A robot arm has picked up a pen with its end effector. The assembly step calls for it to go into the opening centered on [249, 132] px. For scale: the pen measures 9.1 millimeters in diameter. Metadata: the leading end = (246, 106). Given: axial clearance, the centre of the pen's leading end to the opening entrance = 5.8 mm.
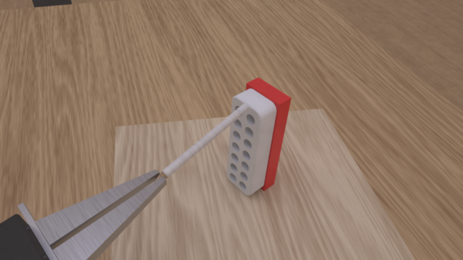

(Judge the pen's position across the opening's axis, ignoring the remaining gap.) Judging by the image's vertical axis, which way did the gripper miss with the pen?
Up
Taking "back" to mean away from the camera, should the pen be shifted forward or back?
back
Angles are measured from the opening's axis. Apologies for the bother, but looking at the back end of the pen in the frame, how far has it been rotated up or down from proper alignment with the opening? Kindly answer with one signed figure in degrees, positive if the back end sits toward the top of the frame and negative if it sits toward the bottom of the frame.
-9.8°
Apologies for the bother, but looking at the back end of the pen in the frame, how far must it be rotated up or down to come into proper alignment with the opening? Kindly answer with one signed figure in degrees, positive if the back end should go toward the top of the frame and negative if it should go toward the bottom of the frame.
+9.8°
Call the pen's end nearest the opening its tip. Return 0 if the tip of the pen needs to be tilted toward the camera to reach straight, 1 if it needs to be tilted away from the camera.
1
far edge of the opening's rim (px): (246, 133)
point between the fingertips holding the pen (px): (161, 176)
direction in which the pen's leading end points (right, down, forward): [0.67, -0.57, 0.47]
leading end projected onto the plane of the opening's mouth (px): (250, 104)
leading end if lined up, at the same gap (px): (245, 134)
